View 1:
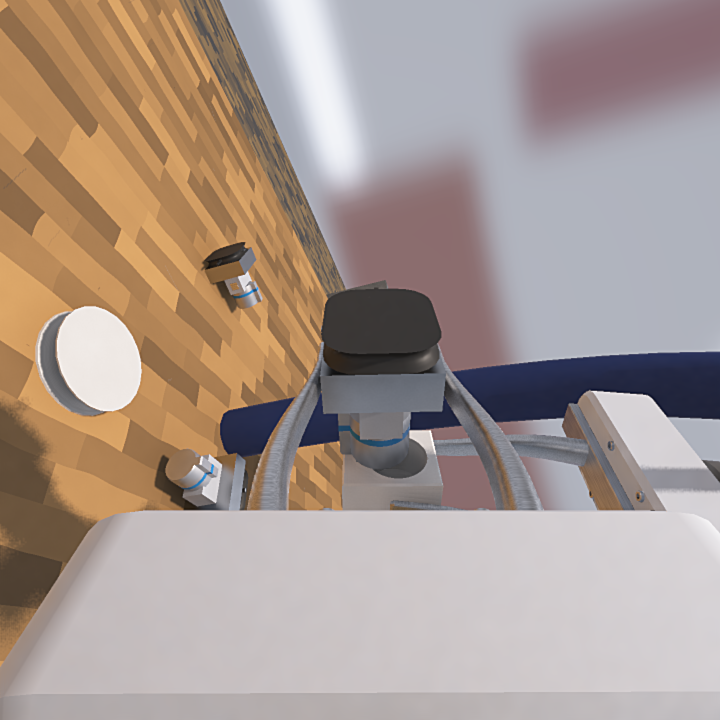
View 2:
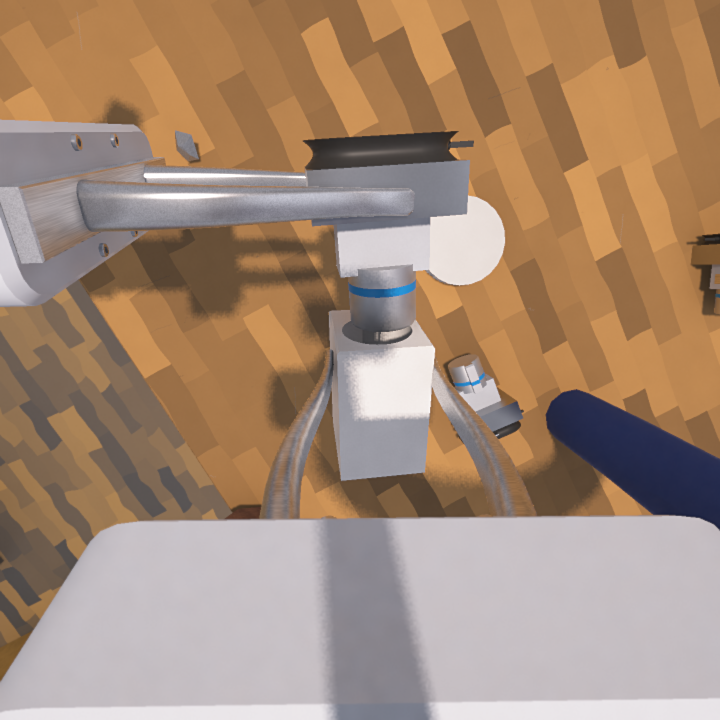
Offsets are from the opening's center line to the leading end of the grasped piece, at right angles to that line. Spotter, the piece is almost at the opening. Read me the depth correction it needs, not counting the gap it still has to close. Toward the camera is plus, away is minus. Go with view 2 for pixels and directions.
+9.2 mm
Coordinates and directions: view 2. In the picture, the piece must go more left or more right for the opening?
More left
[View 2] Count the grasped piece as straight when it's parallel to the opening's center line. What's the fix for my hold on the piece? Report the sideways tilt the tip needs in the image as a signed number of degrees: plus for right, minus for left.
-2.9°
